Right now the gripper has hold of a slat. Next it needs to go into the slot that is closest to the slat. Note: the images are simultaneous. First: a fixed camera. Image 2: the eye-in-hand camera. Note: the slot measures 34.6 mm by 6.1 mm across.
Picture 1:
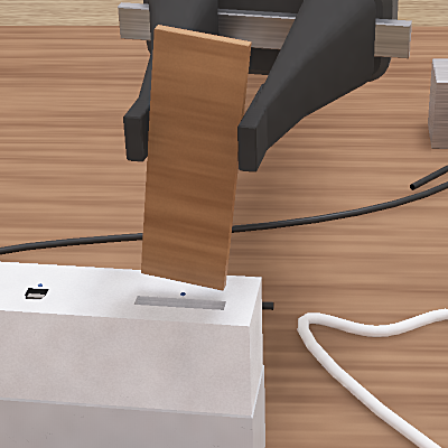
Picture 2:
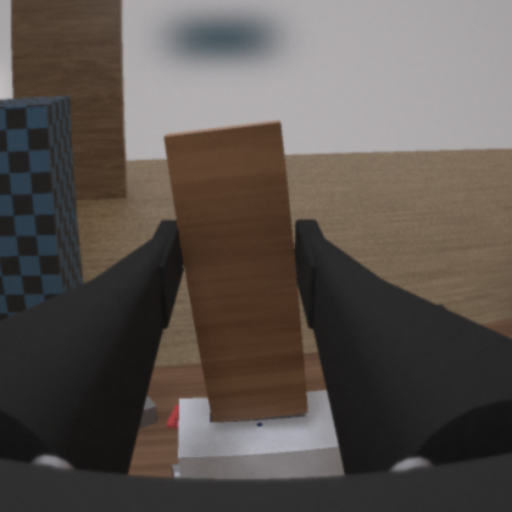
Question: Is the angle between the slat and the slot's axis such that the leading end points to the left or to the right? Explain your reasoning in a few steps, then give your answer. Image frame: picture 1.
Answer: Leading end at (183, 279)
50 mm back along its center line: (192, 163)
If it were straight, that would be at (176, 162)
The difference has a component of 16.2 px to the right
At about 2.79 px/mm, that's 16.2 / 2.79 = 5.8 mm
Its back end leans asin(5.8 / 50) = 7° that way, so its leading end points to the left
Answer: Left
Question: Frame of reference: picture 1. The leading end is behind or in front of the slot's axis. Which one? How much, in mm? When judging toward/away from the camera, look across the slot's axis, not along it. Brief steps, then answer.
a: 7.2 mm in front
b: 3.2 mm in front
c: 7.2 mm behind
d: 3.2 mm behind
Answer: Picture 1: leading end at (183, 279), slot at (180, 302)
Picture 2: leading end at (260, 414), slot at (257, 415)
Let g be the gap along the axis, d the offset away from picture 1's camera, and s the offset to the right in picture 1
s ≈ 1.7 mm
In picture 1 it looks 8.8 mm out along the axis: 0.83 g + 0.55 d = 8.8
In picture 2 it looks 0.1 mm out along the axis: 0.79 g - 0.58 d - 0.21 s = 0.1
Solving: g = 5.8 mm, d = 7.2 mm
Answer: c
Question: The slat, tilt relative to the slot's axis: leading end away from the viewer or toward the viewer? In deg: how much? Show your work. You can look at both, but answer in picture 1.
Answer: If it were straight, the slat would be seen about 58° from end-on
It's seen about 57° from end-on
Its back end leans 58 - 57 = 1° toward the viewer, so its leading end points away from the viewer
Answer: Away, 1°
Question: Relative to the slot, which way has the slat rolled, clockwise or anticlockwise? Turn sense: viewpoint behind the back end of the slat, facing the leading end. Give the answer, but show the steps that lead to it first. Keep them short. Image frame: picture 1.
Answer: Across its leading end, its midline runs from (142, 270) to (224, 288)
Matched to the slot, that would run from (141, 272) to (225, 286)
So it's rolled about 5° clockwise
Answer: Clockwise
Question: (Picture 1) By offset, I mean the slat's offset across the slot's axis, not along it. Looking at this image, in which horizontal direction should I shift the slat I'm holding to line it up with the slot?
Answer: To the left.
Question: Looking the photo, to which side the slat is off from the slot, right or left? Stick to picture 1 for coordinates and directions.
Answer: Right
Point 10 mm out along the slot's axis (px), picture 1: (178, 280)
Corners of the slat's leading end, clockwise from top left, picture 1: (144, 268), (225, 285), (223, 291), (140, 273)
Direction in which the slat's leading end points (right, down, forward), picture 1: [-0.11, 0.83, 0.55]
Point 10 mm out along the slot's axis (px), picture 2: (258, 393)
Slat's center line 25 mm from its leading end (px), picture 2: (252, 355)
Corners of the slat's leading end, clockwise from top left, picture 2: (213, 415), (306, 405), (308, 413), (212, 422)
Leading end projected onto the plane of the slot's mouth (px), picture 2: (259, 427)
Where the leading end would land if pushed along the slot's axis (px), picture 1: (184, 292)
